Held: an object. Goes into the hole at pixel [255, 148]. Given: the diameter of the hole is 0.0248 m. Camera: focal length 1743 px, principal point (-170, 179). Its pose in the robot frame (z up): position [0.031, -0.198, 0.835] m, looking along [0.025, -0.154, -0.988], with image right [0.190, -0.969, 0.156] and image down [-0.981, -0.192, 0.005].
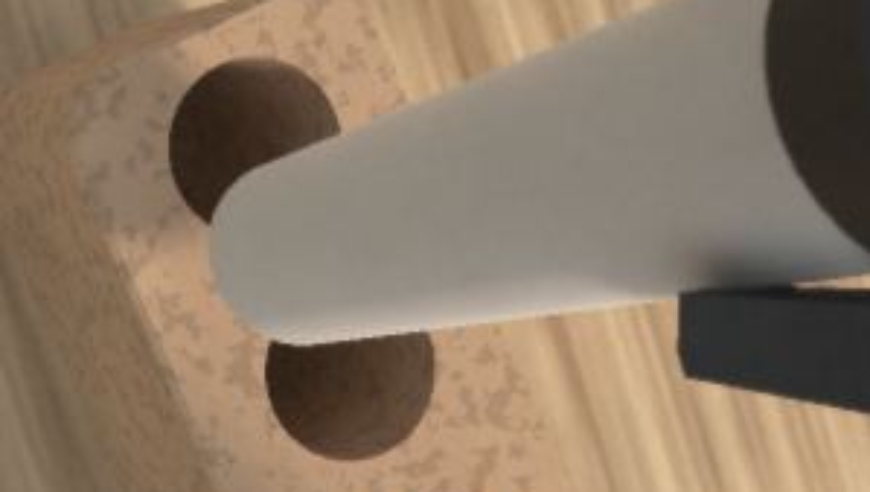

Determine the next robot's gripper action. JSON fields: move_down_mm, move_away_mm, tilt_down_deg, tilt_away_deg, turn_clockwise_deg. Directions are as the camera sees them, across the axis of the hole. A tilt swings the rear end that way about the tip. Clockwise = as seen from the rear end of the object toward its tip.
{"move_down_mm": -13.4, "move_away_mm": 0.0, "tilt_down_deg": 8, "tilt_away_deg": 2, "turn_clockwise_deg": 0}

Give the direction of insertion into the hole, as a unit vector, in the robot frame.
[0.00, 0.00, -1.00]

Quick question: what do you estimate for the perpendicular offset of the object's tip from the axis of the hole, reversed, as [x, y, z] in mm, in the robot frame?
[13.3, 2.0, 0.0]
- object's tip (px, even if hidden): (294, 252)
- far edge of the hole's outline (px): (342, 152)
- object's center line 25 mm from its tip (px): (379, 230)
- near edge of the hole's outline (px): (168, 144)
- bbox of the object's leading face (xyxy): [215, 170, 373, 335]
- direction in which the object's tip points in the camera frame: [-0.12, 0.14, 0.98]

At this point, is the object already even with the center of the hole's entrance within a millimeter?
no
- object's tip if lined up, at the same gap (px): (299, 146)
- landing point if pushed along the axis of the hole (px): (251, 247)
